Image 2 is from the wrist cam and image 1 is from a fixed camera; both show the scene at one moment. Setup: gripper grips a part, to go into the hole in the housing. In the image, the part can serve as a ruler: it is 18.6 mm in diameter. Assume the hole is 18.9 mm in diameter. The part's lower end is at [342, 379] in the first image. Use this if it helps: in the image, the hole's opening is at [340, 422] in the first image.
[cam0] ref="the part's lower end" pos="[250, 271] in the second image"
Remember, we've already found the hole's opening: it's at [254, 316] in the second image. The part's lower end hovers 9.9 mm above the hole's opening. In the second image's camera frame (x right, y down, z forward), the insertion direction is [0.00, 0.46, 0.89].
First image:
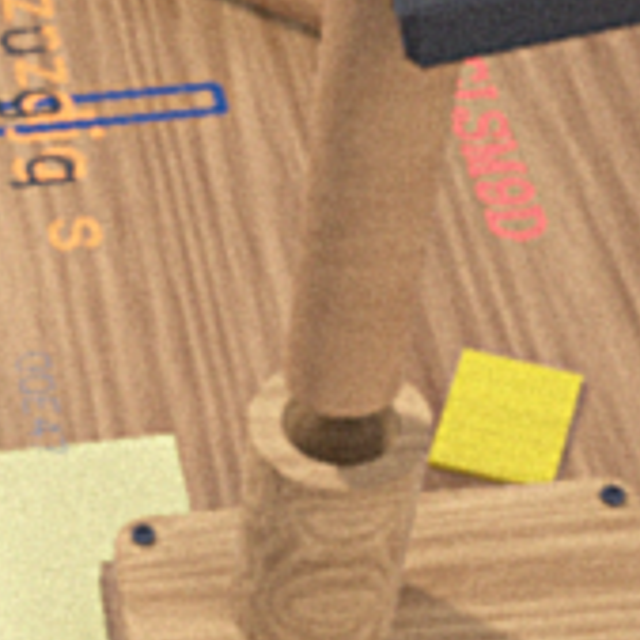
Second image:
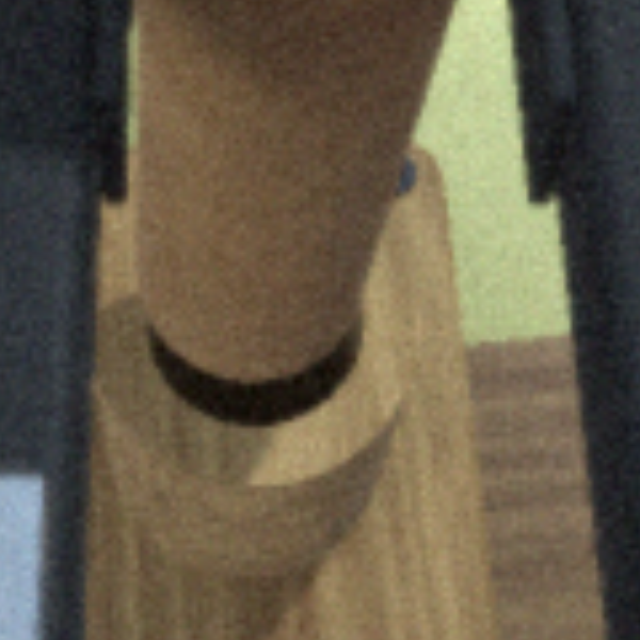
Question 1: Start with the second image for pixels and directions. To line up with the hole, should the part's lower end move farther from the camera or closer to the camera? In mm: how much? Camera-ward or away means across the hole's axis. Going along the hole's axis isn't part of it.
1 mm closer
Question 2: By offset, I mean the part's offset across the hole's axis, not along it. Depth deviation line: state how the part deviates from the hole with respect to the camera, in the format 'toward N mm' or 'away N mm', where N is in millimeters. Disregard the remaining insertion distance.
away 1 mm
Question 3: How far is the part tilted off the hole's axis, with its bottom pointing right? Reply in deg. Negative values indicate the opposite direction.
-1.6
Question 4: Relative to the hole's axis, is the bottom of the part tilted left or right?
left
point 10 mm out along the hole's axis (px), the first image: [348, 376]
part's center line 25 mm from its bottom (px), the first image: [361, 250]
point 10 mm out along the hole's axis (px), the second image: [256, 281]
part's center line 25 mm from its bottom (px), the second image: [266, 167]
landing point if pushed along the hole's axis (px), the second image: [248, 305]
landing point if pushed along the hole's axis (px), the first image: [335, 425]
